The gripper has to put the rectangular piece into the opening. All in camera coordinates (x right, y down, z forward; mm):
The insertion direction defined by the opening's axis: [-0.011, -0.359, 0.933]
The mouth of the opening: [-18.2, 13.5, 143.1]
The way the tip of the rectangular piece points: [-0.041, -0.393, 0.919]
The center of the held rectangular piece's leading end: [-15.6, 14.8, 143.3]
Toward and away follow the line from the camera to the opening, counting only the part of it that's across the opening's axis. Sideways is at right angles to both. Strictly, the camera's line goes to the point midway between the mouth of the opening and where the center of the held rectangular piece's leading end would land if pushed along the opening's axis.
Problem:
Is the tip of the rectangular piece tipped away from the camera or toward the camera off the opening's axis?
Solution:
toward

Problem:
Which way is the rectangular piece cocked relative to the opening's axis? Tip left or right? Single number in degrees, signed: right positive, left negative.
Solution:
-2

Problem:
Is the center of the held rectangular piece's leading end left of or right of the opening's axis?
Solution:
right

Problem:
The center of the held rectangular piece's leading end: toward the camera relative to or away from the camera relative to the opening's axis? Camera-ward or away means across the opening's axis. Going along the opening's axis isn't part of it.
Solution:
away
